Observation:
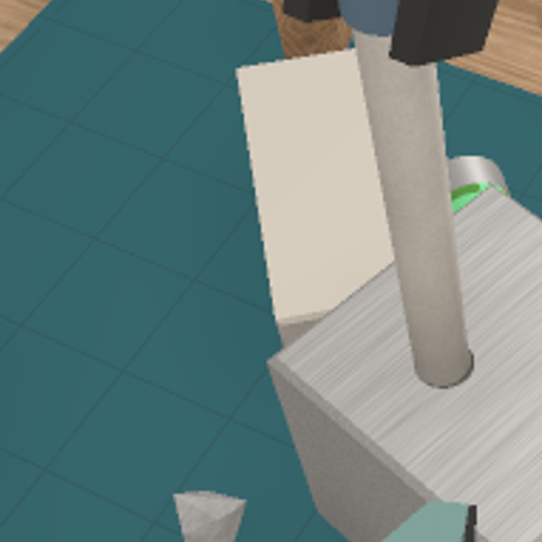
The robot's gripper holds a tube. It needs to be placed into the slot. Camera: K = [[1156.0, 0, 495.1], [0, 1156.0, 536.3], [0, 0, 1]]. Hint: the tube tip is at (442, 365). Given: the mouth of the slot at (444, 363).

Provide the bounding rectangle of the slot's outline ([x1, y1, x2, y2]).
[414, 338, 474, 388]
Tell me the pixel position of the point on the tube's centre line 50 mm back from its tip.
(416, 191)
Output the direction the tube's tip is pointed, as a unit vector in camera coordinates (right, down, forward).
[0.05, 0.47, 0.88]
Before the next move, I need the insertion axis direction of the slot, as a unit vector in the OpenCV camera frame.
[0.02, 0.45, 0.89]
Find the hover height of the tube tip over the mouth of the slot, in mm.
0 mm
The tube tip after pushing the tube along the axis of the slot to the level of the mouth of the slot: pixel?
(442, 366)
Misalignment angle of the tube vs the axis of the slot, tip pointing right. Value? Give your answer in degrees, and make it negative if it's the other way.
1
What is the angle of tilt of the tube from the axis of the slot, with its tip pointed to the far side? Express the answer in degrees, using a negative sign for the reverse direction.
-1
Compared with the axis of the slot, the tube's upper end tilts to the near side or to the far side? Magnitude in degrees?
Far side, 1 deg
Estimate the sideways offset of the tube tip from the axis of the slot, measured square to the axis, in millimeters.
1 mm
